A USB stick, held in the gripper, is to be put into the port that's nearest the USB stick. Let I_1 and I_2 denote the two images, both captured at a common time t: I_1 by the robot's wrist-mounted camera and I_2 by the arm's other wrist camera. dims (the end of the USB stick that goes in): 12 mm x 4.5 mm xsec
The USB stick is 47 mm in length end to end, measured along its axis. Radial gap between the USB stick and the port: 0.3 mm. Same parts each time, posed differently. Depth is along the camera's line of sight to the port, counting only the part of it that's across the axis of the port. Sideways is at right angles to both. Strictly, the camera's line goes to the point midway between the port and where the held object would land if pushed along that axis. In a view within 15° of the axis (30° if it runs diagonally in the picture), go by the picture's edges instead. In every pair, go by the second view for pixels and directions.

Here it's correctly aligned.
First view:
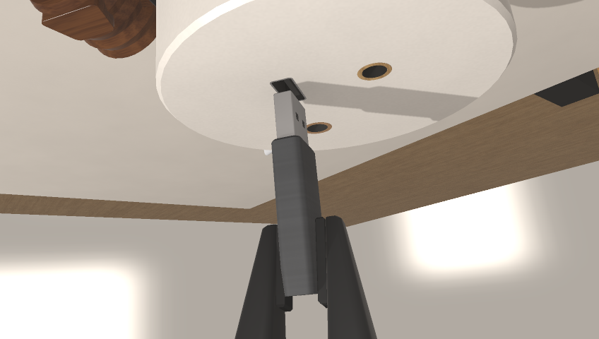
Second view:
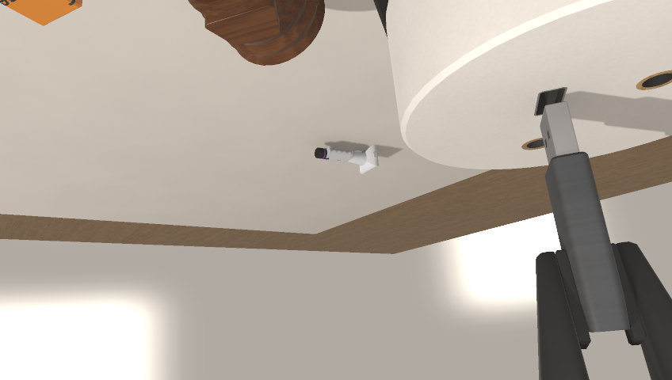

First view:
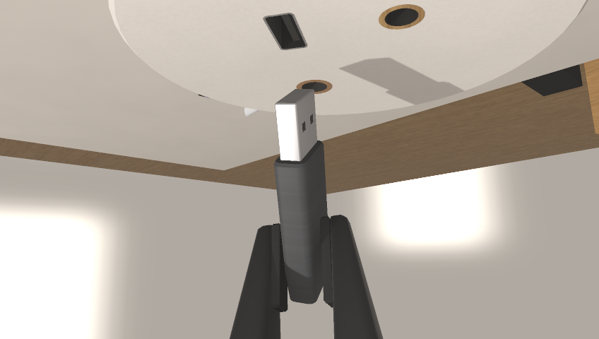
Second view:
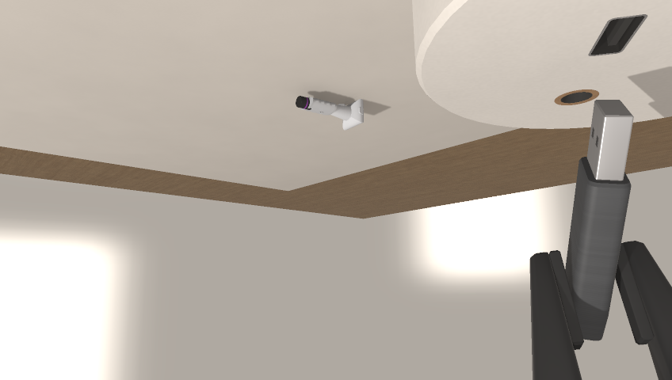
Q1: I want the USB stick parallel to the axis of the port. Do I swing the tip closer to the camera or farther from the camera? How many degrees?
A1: farther, 32°
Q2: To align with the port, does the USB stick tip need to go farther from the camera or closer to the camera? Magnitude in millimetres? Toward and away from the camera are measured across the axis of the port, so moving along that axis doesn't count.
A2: closer, 5.9 mm
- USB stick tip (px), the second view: x=613, y=107
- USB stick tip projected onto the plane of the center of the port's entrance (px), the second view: x=605, y=53
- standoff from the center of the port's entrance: 10.5 mm

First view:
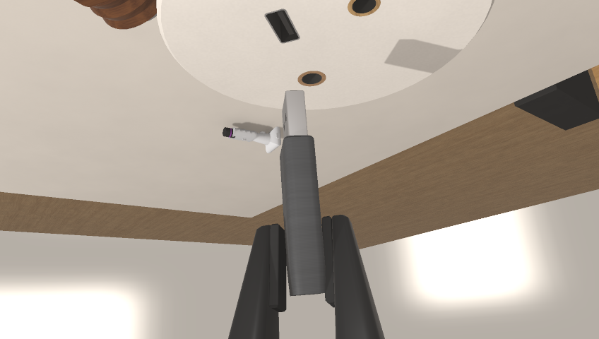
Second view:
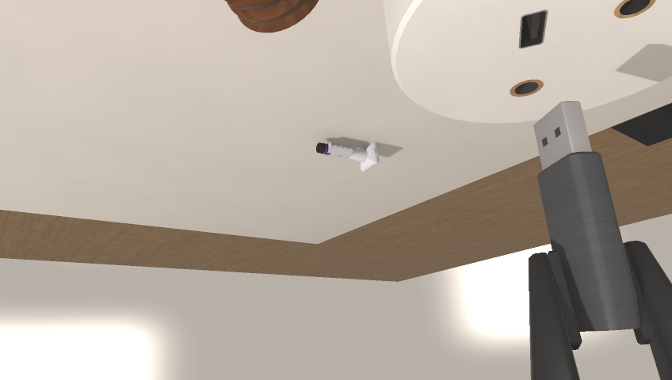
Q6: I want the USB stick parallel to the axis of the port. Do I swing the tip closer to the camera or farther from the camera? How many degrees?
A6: farther, 3°
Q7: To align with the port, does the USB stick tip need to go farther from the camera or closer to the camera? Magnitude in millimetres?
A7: closer, 1.7 mm
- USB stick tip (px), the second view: x=555, y=113
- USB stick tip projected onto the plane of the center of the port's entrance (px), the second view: x=534, y=33
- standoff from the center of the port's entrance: 21.6 mm
